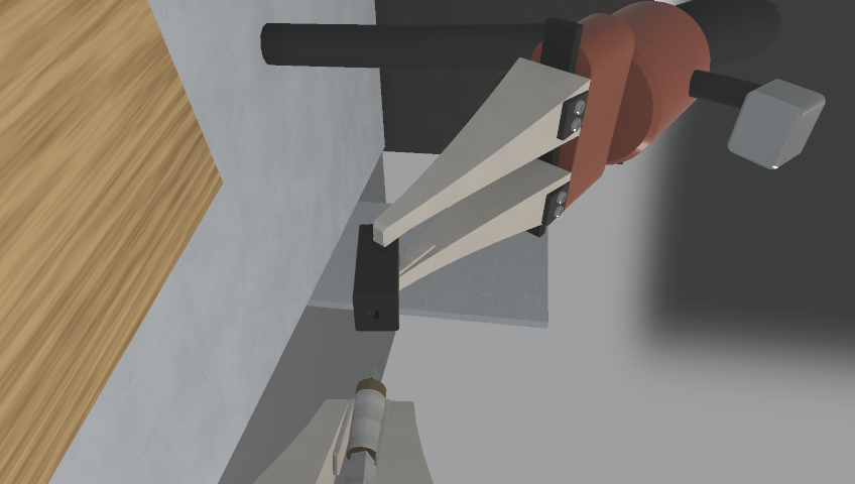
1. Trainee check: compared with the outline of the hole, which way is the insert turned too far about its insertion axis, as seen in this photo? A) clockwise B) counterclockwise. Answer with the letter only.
B

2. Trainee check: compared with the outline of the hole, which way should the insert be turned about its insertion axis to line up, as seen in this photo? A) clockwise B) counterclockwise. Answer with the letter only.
A

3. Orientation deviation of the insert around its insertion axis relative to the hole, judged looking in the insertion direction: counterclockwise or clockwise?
counterclockwise

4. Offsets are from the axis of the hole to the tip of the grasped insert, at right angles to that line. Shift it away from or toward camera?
Toward

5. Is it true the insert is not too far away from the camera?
No

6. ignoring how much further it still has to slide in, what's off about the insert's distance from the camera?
it's too far

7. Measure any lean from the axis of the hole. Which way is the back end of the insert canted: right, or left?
It's canted left.

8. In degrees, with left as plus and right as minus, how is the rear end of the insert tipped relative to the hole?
+3°

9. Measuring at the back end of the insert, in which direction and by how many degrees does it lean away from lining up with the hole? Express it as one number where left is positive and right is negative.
+3°

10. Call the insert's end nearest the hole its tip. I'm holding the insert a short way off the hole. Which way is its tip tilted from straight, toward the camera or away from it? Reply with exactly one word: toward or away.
away

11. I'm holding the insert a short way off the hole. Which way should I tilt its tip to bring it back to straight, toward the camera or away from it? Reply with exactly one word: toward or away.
toward

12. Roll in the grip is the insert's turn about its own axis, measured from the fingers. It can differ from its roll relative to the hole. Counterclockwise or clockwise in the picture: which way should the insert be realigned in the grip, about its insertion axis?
clockwise
